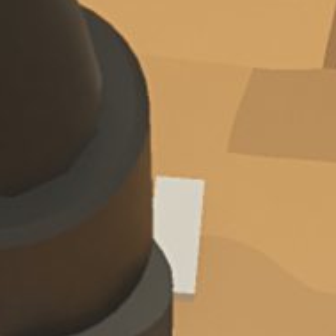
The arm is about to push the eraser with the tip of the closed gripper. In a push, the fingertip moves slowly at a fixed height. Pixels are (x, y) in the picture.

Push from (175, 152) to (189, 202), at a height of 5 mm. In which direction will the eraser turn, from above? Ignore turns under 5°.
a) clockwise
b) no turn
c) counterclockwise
a
